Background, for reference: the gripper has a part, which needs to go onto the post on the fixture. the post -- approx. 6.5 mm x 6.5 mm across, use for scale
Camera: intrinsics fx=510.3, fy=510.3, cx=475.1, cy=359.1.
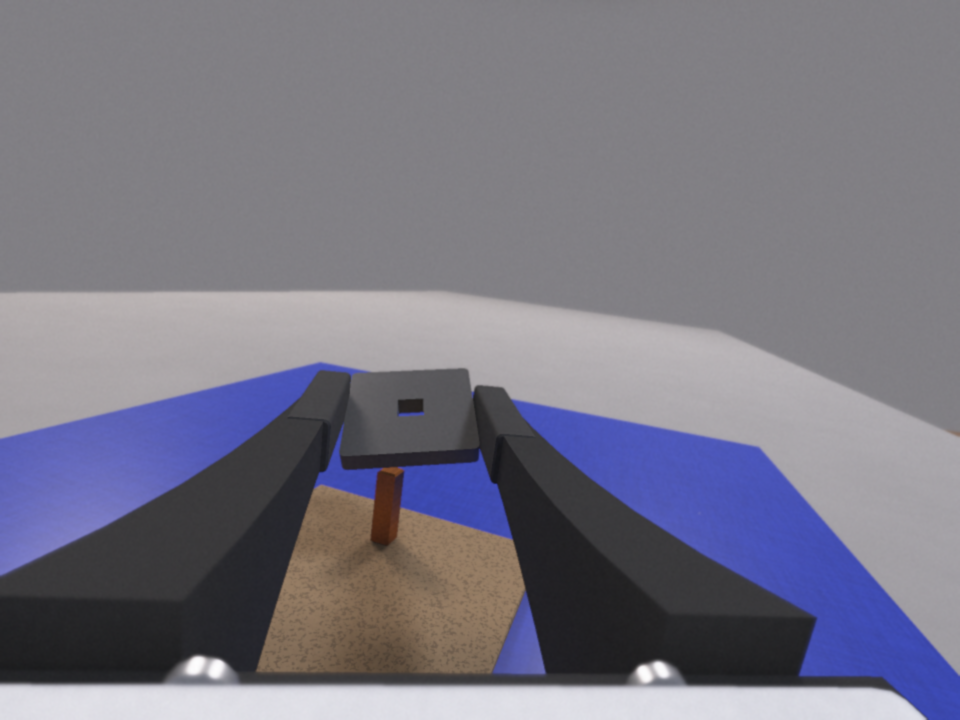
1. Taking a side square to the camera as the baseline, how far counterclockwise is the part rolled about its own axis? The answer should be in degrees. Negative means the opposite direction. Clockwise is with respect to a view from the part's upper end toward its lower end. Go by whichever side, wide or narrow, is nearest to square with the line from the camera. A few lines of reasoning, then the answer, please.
Across its lower end, its midline runs from (348, 424) to (473, 418)
Square to the camera, that would run from (348, 426) to (473, 416)
So it's rolled about 3° clockwise
Answer: -3
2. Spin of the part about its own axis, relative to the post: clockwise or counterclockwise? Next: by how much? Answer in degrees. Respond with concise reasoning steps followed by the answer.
Across its lower end, its midline runs from (348, 424) to (473, 418)
Matched to the post, that would run from (357, 406) to (469, 437)
So it's rolled about 26° counterclockwise
Answer: counterclockwise, 26°
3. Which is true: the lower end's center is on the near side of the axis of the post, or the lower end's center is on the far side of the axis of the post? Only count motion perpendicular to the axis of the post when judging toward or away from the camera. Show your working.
Lower end at (411, 421), post at (391, 469)
Gap along the axis ≈ 19.5 mm
Pushed straight on, it lands at (404, 482)
Its miss has a component of 12.1 px to the near side
Scale that way ≈ 1.31 px/mm
Offset = 12.1 / 1.31 = 9.2 mm
Answer: near side
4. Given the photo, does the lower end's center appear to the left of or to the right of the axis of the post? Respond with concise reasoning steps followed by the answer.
Lower end at (411, 421), post at (391, 469)
Gap along the axis ≈ 19.5 mm
Pushed straight on, it lands at (404, 482)
Its miss has a component of 14.9 px right
Scale that way ≈ 3.22 px/mm
Offset = 14.9 / 3.22 = 4.6 mm
Answer: right
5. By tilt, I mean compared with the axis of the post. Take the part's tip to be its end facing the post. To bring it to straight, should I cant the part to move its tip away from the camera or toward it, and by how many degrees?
Tip toward the camera, 24°
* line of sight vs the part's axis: 49°
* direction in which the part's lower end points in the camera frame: [-0.02, 0.82, 0.56]
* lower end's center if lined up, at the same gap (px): (397, 411)
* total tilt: 25°
